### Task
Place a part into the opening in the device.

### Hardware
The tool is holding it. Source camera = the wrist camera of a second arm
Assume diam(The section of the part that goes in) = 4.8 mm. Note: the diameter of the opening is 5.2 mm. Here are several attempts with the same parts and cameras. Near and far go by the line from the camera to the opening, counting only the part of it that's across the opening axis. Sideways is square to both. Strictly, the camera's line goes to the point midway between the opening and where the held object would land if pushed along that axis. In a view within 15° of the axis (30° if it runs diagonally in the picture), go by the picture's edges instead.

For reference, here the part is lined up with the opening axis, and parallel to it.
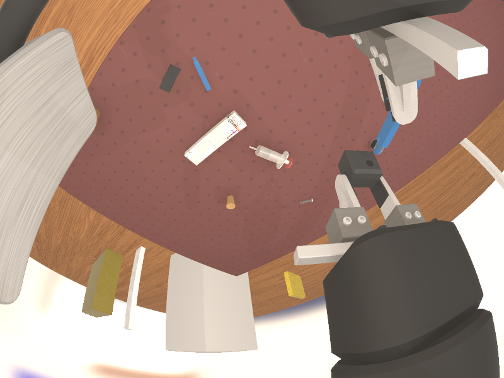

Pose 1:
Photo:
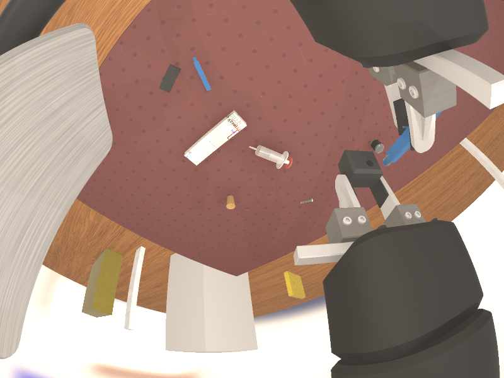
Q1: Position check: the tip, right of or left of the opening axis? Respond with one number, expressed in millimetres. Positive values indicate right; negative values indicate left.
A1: 8.0
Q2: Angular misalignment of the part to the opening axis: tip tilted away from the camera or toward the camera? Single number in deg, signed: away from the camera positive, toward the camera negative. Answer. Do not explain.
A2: 8
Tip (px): [384, 163]
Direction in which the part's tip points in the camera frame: [0.03, 0.40, 0.92]

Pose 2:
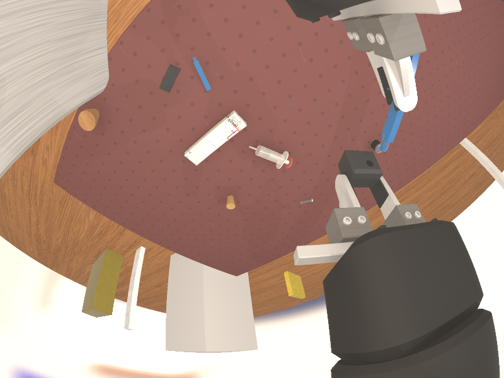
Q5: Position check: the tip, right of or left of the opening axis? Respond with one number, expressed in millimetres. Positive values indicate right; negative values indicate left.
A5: 2.4
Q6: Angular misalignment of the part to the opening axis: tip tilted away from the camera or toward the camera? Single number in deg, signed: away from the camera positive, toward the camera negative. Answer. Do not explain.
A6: -10
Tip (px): [382, 150]
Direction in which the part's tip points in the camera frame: [-0.01, 0.72, 0.69]

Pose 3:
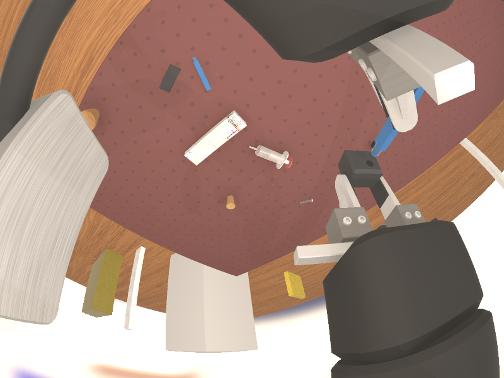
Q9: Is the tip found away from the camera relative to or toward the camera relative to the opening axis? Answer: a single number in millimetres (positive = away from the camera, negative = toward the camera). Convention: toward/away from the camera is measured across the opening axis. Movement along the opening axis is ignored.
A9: -2.1
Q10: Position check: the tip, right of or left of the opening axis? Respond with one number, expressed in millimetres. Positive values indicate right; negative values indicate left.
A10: -0.6
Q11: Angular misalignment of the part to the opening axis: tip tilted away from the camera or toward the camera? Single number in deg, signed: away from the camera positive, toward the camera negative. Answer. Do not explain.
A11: 4
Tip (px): [373, 154]
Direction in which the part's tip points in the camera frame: [0.02, 0.48, 0.88]

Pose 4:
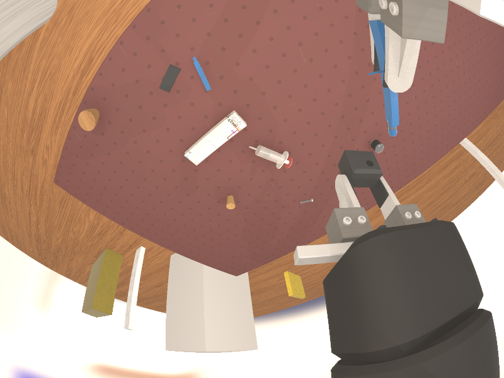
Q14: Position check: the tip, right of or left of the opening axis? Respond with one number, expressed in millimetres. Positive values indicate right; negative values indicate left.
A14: 3.1
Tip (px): [392, 134]
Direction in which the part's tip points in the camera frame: [0.41, 0.67, 0.62]

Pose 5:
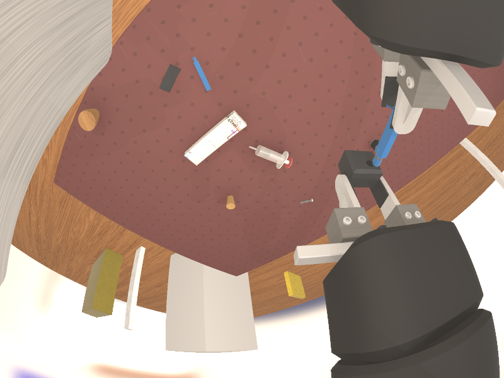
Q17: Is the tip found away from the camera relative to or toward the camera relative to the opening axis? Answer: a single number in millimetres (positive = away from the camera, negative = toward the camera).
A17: -1.2
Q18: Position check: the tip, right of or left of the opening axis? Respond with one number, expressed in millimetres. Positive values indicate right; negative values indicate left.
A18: 3.2
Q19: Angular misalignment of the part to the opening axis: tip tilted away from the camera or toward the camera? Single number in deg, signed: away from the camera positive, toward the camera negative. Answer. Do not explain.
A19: -18
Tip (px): [375, 165]
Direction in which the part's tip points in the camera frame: [-0.15, 0.76, 0.64]
